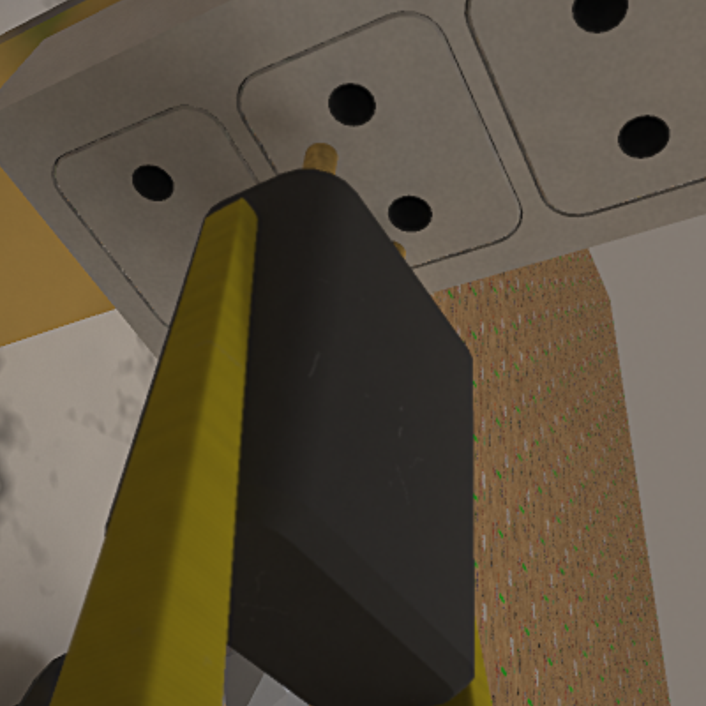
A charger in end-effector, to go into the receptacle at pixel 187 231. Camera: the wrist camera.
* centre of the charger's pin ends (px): (357, 203)
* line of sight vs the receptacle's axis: 40 degrees
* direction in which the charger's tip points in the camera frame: [0.11, -0.70, 0.70]
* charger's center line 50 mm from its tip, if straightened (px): (293, 490)
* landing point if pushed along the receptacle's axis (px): (361, 187)
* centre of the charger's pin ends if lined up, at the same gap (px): (180, 247)
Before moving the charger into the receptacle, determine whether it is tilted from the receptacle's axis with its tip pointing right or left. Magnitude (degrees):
left, 4 degrees
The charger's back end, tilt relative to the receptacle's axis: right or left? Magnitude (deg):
right, 4 degrees
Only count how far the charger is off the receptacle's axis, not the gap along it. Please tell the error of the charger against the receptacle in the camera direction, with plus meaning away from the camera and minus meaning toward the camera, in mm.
-18.5 mm
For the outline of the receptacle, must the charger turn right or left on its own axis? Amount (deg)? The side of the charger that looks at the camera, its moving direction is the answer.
right, 4 degrees
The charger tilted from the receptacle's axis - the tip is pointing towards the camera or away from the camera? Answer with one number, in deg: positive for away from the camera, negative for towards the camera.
-3
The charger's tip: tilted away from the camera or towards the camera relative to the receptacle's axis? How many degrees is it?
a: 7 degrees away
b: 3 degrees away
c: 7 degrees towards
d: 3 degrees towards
d
